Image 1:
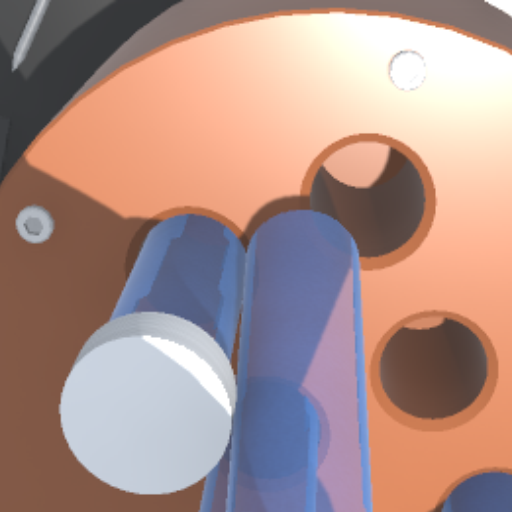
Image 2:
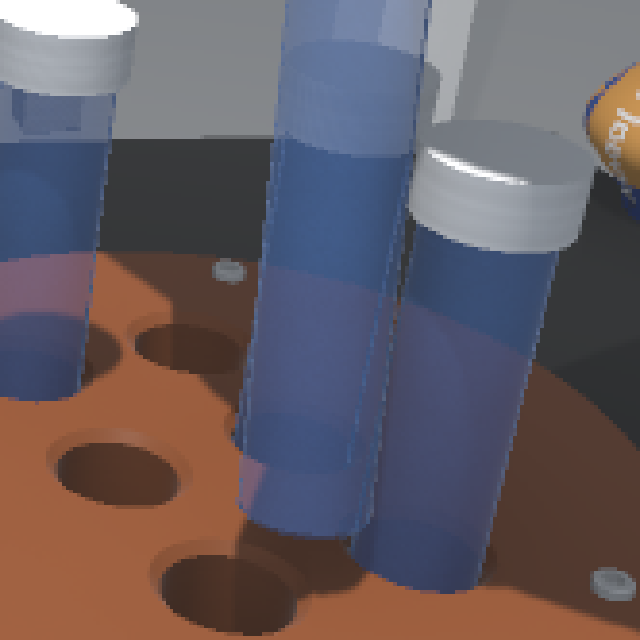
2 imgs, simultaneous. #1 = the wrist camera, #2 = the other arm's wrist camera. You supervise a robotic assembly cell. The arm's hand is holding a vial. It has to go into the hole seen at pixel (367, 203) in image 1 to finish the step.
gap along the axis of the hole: 7.1 mm
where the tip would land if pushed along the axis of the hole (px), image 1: (303, 246)
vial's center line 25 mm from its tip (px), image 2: (321, 342)
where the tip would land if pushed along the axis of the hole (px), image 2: (294, 558)
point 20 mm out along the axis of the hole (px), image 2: (251, 460)
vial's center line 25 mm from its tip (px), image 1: (301, 341)
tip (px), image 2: (302, 515)
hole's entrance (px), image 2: (229, 585)
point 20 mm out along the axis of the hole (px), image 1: (369, 237)
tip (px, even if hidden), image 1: (302, 259)

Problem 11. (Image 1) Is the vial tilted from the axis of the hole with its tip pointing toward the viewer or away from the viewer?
toward

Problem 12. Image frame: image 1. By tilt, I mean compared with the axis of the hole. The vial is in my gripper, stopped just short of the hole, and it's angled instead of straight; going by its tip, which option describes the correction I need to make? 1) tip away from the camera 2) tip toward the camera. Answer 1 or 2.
1

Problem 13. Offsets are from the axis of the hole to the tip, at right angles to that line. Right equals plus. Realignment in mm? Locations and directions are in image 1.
10.1 mm

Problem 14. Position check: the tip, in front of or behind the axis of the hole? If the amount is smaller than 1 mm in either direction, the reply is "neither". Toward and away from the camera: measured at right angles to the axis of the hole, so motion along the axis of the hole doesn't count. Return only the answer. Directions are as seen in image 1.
behind

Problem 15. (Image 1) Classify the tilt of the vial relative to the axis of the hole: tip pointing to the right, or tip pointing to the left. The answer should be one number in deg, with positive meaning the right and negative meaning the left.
-1.1

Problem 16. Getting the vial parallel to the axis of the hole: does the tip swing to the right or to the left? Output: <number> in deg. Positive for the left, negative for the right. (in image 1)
-1.1

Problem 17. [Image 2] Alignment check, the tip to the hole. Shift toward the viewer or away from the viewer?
toward

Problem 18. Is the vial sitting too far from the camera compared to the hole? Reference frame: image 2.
Yes
